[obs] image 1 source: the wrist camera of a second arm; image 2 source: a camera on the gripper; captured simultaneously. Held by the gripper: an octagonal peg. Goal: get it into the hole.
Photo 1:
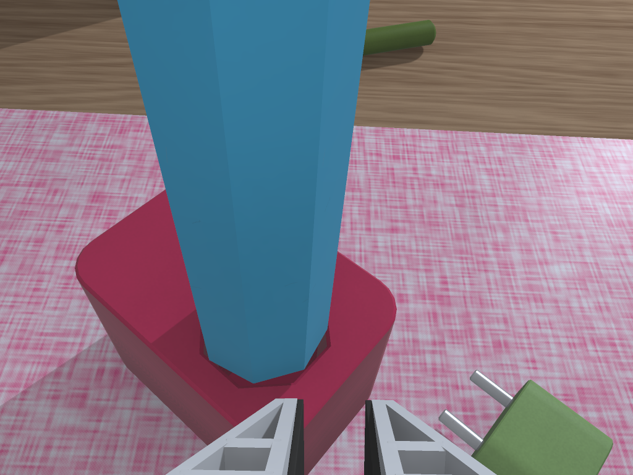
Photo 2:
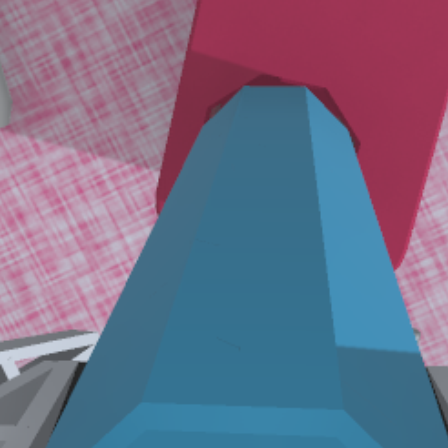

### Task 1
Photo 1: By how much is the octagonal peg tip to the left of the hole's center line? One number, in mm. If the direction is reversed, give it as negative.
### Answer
0

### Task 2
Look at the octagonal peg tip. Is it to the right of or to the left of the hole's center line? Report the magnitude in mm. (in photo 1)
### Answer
0 mm
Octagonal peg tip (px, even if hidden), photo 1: (263, 324)
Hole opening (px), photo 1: (265, 325)
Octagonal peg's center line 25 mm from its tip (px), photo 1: (260, 272)
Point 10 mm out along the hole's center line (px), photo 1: (263, 306)
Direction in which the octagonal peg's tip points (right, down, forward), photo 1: [-0.05, 0.61, 0.79]
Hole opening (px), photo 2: (276, 155)
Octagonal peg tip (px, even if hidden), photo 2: (274, 156)
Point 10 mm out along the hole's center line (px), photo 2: (275, 166)
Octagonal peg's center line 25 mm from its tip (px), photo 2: (272, 186)
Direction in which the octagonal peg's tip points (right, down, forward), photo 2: [0.07, -0.17, 0.98]
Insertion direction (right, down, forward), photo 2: [0.07, -0.17, 0.98]
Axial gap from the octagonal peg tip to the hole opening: 1 mm
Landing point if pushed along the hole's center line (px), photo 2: (274, 155)
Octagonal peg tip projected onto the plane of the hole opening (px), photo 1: (263, 326)

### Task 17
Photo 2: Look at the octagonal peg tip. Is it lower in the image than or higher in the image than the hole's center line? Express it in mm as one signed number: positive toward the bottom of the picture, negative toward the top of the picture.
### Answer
0

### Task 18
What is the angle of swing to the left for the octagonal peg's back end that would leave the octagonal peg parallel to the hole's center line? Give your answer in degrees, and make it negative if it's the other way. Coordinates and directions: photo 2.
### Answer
0.0
